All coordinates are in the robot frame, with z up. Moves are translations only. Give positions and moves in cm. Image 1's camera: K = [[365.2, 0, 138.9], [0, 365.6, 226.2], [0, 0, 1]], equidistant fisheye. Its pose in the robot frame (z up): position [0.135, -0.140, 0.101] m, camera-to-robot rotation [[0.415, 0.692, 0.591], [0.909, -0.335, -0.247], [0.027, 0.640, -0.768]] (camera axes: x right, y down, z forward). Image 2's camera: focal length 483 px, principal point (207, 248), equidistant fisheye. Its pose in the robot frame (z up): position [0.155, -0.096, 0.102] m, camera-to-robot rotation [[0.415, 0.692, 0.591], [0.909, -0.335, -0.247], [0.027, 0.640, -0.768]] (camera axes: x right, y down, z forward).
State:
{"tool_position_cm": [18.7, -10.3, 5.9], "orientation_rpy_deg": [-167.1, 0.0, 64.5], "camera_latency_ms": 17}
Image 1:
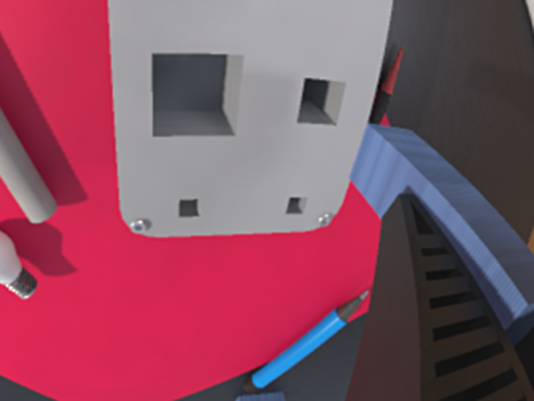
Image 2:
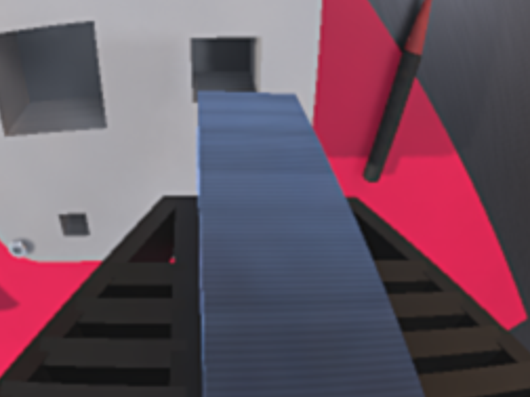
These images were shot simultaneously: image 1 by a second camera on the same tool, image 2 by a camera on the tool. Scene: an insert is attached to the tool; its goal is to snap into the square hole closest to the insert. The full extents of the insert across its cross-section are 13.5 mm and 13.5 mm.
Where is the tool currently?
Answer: [18.7, -10.3, 5.9]
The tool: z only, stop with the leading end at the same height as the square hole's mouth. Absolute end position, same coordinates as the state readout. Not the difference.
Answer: [18.7, -10.3, 2.9]
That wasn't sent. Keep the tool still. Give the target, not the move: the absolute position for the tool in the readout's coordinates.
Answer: [18.7, -10.3, 5.9]
